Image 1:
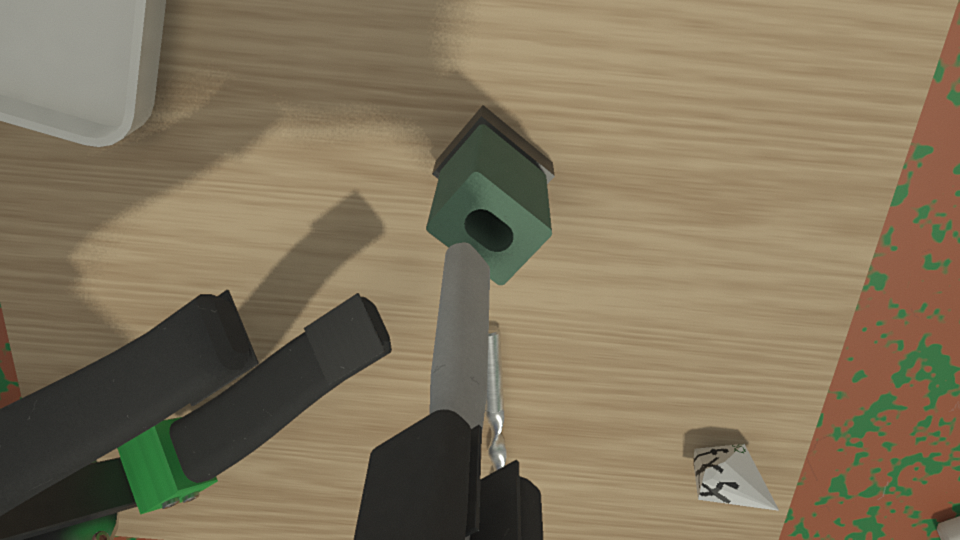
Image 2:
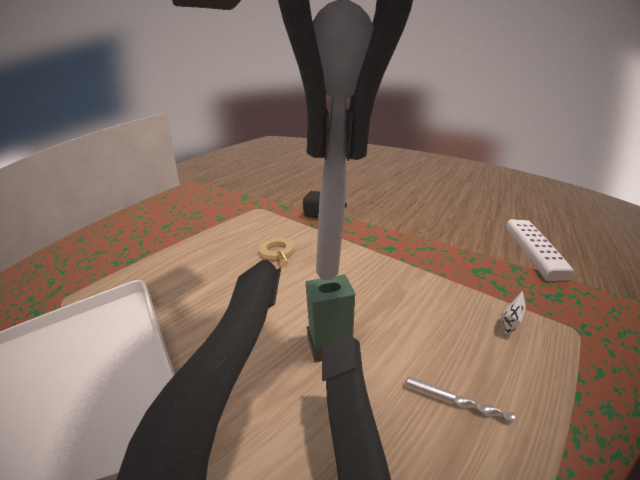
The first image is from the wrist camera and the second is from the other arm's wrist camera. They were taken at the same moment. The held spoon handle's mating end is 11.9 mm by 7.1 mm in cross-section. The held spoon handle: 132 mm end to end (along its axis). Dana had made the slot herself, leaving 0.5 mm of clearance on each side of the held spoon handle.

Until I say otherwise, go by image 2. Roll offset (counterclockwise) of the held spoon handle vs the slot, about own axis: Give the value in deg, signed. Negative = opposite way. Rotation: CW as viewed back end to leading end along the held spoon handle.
-12
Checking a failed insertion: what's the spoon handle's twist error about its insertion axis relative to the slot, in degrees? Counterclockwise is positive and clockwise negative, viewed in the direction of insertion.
-12°
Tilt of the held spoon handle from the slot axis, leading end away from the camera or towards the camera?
Away
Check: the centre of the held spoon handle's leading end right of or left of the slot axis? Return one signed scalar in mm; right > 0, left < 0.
-1
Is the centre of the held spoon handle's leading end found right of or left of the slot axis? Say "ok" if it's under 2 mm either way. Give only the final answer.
ok
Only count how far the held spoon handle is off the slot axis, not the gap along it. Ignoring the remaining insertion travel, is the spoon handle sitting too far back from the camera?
No.
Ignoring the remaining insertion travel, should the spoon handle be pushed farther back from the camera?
Yes.
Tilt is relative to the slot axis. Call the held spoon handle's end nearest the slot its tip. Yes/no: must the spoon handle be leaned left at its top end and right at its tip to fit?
yes
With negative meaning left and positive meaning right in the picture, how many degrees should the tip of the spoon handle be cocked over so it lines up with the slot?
5°
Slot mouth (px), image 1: (489, 230)
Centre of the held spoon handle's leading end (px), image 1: (468, 254)
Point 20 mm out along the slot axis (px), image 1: (486, 268)
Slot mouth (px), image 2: (329, 287)
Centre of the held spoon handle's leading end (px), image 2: (326, 277)
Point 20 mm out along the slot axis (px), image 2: (329, 257)
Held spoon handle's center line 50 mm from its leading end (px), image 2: (333, 189)
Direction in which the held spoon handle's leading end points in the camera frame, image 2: [-0.04, 0.86, 0.51]
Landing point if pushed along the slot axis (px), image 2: (327, 292)
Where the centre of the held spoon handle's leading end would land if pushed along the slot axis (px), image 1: (470, 236)
